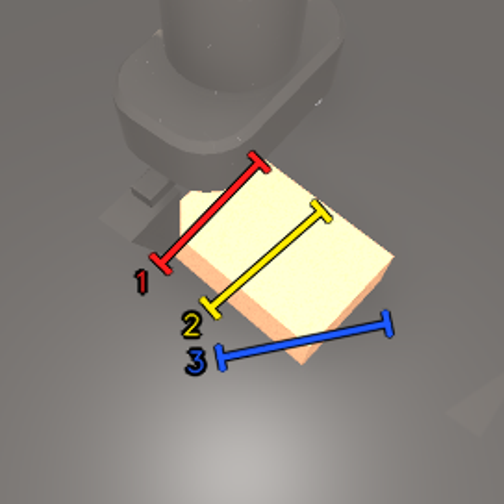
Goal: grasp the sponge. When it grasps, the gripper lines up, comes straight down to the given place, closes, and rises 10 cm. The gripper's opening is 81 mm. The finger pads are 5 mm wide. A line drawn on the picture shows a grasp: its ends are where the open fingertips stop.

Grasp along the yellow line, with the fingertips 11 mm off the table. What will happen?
It's held firmly, and lifts cleanly.
